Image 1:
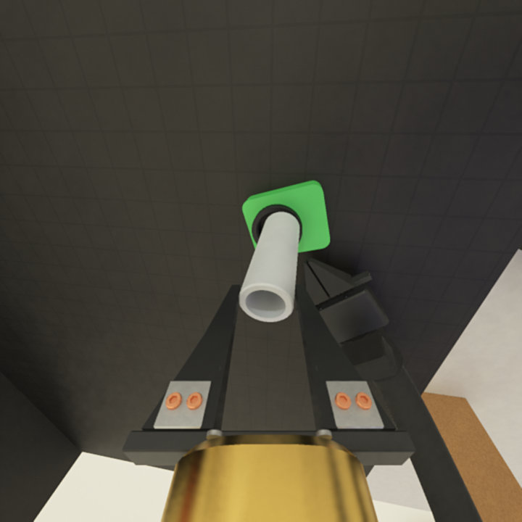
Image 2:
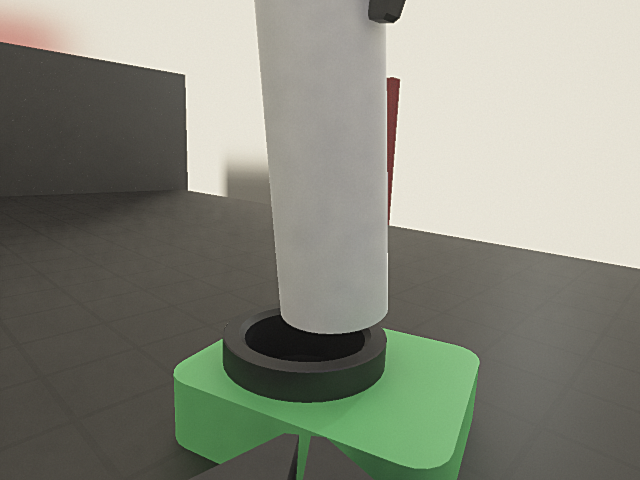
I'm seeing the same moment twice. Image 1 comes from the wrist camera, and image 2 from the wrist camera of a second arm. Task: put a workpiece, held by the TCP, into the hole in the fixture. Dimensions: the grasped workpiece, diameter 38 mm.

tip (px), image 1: (281, 228)

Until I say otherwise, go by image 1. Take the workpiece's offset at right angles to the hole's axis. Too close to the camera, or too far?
Too close.

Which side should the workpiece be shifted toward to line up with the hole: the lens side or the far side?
the far side
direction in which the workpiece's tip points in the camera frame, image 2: [0.05, 0.96, 0.28]

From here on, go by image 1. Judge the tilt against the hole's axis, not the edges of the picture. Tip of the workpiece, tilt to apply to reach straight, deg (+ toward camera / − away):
-7°

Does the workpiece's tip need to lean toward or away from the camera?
It needs to lean away from the camera.

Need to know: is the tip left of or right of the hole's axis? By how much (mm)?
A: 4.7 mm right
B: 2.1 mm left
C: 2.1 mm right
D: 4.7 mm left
A

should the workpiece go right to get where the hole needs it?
no
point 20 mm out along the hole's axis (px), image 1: (274, 239)
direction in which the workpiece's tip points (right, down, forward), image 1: [0.16, -0.59, 0.79]
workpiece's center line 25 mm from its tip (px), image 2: (330, 240)
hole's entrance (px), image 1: (276, 231)
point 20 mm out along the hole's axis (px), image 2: (307, 276)
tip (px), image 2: (334, 307)
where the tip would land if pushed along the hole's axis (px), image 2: (332, 329)
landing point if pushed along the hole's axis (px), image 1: (282, 225)
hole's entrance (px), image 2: (305, 330)

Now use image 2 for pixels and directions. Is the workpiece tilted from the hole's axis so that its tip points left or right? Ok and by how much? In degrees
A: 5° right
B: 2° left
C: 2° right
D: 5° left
A

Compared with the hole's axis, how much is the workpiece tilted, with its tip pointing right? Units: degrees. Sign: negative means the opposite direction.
5

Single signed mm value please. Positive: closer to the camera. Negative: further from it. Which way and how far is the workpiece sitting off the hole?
-1.5

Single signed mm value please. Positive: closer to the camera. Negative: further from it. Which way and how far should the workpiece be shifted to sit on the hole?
1.5
